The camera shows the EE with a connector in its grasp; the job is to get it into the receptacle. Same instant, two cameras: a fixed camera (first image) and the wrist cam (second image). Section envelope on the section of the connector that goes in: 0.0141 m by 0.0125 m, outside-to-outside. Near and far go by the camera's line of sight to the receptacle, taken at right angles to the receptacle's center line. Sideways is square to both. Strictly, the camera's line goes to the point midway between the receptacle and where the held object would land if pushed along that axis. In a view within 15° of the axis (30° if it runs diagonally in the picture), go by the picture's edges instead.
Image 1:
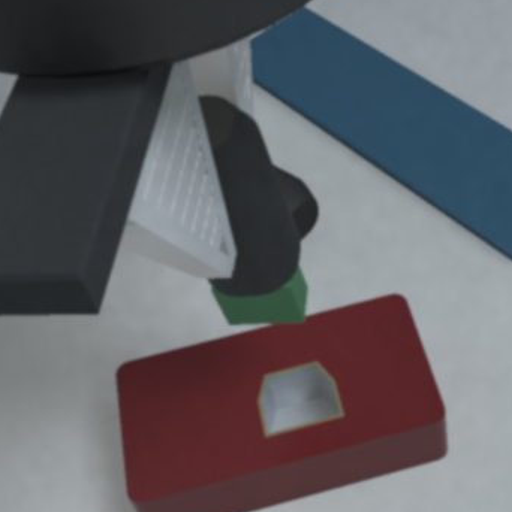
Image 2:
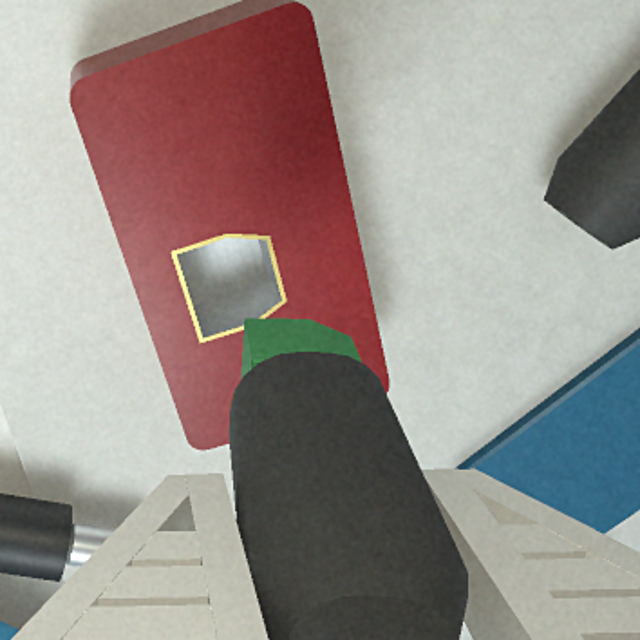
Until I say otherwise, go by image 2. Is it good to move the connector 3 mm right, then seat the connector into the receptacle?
Not yet. That move goes the wrong way. Swing the connector's rear end 4° right and 6° away from the camera, pivoting on its leading end. Turn it 18° counterclockwise, as seen from its rear end. Shift the connector 3 mm left. Then guide it straight in.
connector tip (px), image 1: (270, 295)
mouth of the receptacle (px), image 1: (297, 396)
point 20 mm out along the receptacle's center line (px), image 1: (283, 339)
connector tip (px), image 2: (293, 372)
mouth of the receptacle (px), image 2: (231, 284)
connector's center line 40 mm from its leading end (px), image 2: (348, 585)
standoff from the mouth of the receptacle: 30 mm
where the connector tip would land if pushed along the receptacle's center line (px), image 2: (250, 276)
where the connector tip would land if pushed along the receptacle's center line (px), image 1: (293, 385)
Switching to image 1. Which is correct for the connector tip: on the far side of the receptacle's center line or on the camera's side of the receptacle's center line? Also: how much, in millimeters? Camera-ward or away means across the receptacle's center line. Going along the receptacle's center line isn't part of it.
far side, 3 mm
